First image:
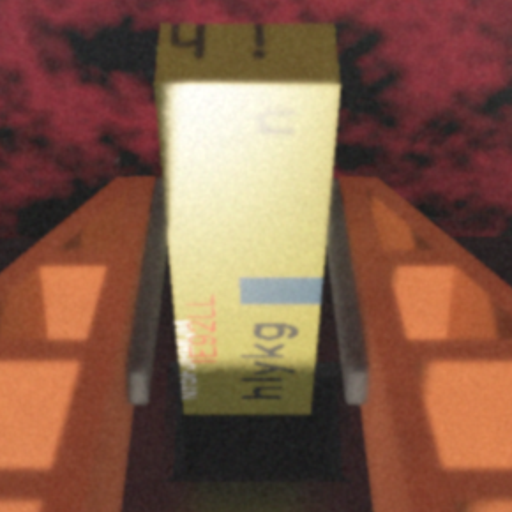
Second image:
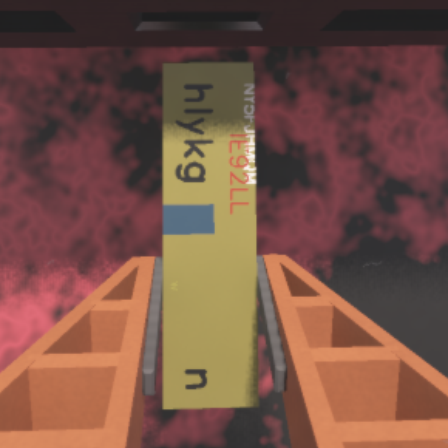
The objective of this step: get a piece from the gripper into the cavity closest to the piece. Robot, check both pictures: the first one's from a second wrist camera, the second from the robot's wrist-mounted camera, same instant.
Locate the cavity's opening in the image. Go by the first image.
(257, 419)
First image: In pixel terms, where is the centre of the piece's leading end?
(247, 385)
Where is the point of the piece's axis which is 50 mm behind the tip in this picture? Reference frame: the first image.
(247, 127)
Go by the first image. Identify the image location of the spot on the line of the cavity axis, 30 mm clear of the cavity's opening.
(259, 296)
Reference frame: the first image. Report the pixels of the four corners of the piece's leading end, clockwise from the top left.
(187, 357), (307, 357), (310, 414), (184, 414)
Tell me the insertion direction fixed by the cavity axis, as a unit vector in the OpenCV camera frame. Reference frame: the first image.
[0.00, 0.72, 0.69]
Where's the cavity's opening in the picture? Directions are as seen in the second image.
(199, 21)
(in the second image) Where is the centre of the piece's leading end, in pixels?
(207, 65)
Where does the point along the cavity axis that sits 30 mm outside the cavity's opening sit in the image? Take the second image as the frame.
(201, 182)
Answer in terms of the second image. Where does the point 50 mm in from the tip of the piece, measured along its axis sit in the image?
(210, 339)
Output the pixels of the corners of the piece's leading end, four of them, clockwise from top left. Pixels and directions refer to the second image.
(162, 62), (253, 62), (249, 67), (164, 68)
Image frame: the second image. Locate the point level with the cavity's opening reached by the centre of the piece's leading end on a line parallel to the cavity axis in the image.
(207, 22)
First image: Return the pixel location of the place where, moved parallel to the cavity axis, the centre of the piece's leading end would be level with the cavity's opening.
(247, 415)
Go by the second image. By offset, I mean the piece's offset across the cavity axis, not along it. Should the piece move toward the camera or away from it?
toward
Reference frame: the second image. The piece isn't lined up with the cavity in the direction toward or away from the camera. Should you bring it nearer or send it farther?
Nearer
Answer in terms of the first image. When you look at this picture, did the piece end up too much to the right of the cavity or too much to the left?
left
